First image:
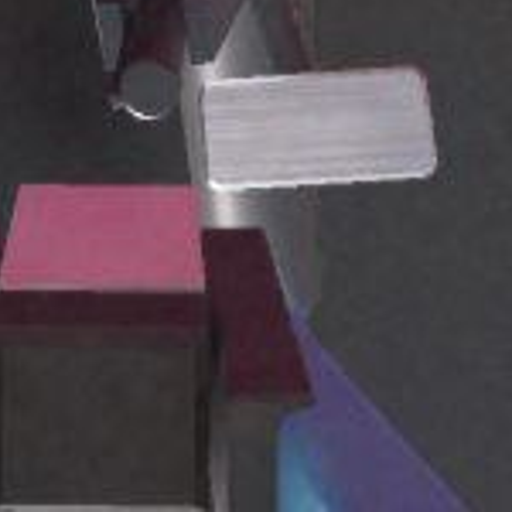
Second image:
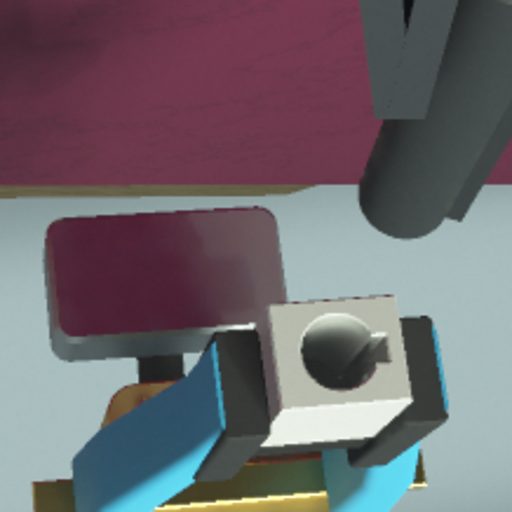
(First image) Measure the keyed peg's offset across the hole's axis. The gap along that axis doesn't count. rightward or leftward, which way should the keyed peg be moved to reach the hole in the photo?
leftward
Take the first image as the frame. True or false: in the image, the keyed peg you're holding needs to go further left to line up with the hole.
True
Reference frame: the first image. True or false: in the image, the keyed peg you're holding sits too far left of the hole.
False
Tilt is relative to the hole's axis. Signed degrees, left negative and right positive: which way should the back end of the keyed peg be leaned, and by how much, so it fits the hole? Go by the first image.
-4°
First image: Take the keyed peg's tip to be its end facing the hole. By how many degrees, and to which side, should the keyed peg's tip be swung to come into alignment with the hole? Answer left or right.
4 degrees, right
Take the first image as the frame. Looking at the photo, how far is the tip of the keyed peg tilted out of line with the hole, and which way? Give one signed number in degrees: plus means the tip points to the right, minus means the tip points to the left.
-4°
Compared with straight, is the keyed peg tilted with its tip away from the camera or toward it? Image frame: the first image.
It's tilted with its tip away from the camera.
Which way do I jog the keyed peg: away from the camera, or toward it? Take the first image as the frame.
away
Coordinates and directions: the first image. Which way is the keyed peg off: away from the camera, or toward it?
toward
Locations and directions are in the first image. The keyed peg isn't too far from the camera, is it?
No, it isn't.
